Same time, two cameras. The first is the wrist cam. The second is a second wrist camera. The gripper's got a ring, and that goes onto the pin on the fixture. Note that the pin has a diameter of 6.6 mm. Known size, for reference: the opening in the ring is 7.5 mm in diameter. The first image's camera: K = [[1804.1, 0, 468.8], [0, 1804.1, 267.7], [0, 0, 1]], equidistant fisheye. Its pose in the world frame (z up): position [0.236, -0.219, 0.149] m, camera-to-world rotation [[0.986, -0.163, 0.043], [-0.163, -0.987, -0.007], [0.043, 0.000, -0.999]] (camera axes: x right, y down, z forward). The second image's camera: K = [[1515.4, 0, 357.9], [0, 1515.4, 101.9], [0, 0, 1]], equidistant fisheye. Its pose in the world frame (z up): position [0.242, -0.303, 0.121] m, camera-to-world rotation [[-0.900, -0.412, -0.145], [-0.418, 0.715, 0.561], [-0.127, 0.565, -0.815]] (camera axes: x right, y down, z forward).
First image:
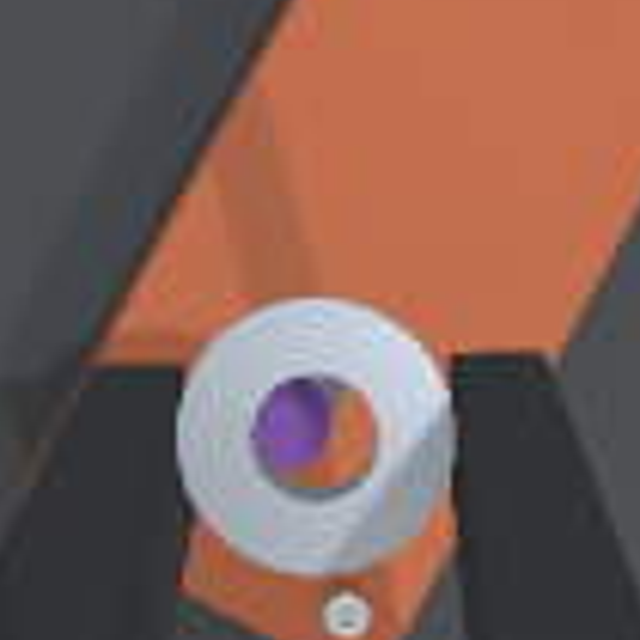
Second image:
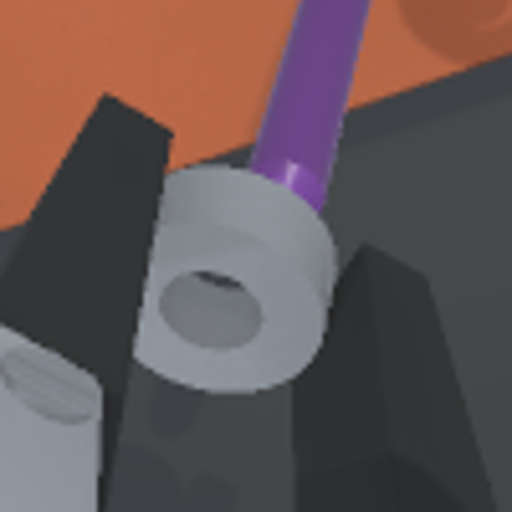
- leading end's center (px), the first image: (319, 427)
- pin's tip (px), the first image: (281, 424)
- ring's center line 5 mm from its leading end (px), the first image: (316, 435)
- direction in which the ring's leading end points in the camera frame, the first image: [-0.04, 0.00, 1.00]
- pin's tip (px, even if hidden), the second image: (279, 206)
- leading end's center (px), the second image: (228, 251)
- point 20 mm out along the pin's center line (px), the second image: (231, 388)
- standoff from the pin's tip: 7.3 mm
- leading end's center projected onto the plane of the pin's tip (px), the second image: (246, 191)
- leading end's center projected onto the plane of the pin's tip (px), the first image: (324, 418)

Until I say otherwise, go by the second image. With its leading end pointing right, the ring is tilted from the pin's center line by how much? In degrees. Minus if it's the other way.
0
